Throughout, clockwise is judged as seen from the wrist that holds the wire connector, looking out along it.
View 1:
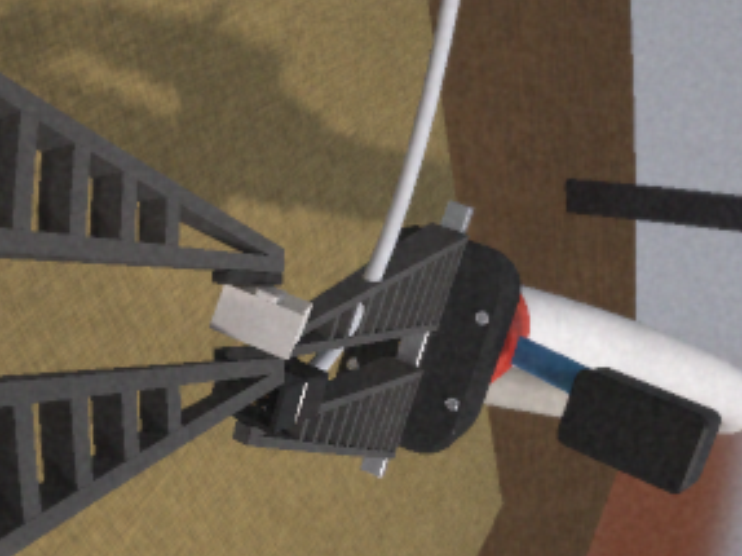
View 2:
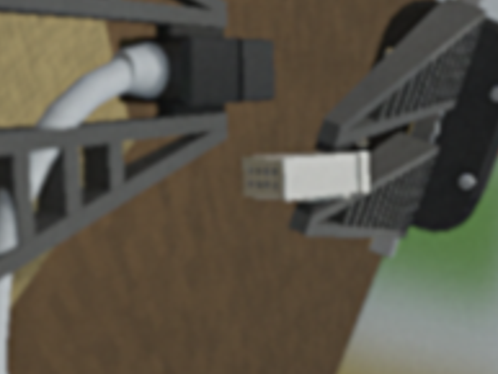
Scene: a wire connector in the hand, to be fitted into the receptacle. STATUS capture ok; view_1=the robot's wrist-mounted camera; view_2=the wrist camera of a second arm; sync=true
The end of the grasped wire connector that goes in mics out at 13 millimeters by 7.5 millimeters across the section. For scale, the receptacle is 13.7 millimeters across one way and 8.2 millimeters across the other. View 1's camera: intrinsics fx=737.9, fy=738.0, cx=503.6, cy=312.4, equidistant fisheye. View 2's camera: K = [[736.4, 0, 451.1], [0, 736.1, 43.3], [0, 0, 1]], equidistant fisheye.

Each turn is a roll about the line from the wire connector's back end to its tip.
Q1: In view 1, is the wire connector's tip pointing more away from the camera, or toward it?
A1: away
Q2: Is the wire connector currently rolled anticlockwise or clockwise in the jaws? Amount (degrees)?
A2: clockwise, 22°
